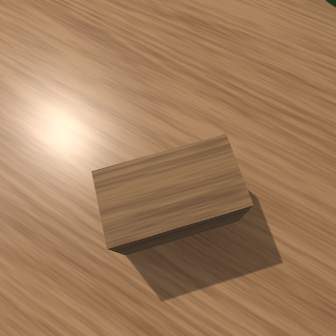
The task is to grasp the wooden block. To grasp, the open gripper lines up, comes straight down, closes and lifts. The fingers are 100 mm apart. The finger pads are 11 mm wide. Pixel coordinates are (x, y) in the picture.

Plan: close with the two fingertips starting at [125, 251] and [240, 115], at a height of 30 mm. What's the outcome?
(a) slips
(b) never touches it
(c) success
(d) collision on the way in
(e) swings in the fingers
d
